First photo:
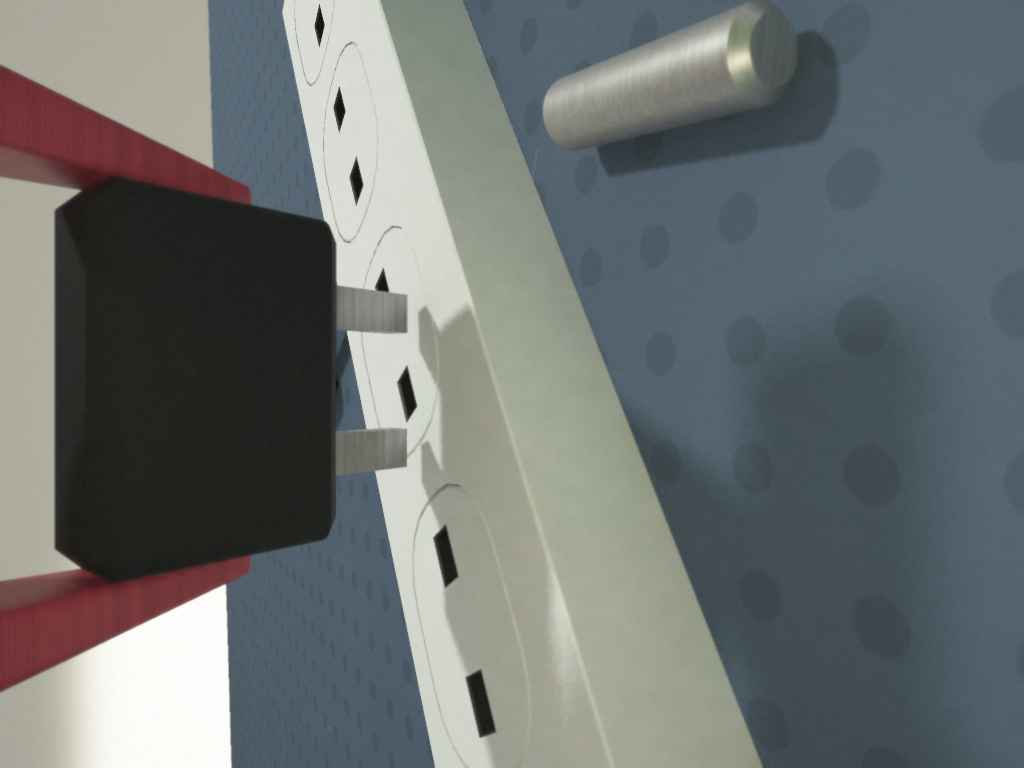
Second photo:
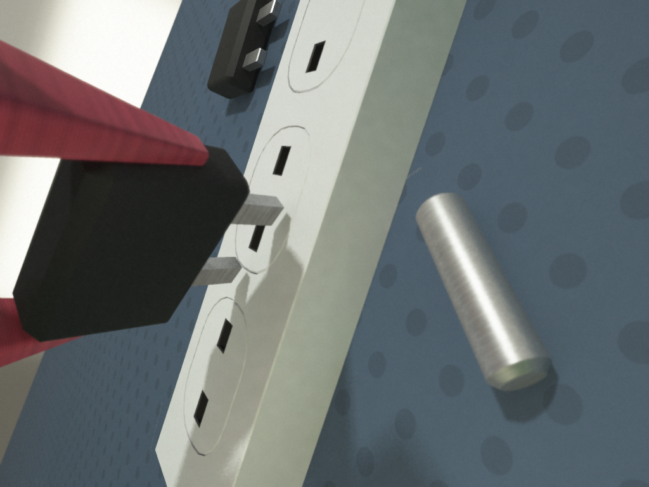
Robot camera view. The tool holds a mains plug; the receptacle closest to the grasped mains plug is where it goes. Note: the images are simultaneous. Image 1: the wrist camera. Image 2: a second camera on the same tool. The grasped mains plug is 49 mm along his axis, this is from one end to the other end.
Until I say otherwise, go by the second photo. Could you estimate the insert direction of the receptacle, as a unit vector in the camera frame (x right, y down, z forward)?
[0.80, 0.24, 0.55]
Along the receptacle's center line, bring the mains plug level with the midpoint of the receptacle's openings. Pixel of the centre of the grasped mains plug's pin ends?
[265, 244]
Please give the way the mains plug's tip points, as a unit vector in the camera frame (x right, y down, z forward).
[0.63, 0.00, 0.77]
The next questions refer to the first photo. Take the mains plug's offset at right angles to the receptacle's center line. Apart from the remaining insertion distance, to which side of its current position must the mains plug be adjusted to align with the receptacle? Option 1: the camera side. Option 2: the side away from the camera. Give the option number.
2
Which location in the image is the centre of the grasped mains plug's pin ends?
[401, 380]
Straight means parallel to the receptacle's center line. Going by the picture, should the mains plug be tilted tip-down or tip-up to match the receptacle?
tip-up
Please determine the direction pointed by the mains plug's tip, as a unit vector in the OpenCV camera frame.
[0.63, 0.00, 0.77]
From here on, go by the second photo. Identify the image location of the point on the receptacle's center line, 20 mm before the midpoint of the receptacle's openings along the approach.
[200, 174]
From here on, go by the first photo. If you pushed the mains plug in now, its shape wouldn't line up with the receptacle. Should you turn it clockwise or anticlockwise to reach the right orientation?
Turn it anticlockwise.
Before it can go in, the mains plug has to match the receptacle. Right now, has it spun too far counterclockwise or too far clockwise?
clockwise
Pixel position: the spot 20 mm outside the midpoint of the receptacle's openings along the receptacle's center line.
[282, 341]
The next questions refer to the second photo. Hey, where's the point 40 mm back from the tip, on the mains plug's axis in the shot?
[96, 241]
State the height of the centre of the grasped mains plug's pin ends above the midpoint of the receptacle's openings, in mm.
3.3 mm
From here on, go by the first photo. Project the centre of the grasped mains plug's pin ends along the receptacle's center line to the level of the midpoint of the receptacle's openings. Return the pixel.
[419, 380]
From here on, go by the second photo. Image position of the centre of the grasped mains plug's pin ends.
[254, 241]
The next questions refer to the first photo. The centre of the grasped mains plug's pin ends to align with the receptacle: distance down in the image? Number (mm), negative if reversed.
-6.7
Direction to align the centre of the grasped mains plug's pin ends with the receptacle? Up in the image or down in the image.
up
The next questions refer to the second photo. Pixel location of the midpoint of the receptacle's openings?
[269, 198]
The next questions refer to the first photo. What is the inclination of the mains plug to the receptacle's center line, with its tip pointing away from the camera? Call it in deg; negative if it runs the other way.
21
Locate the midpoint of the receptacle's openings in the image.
[394, 342]
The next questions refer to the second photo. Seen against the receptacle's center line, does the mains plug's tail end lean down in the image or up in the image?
down
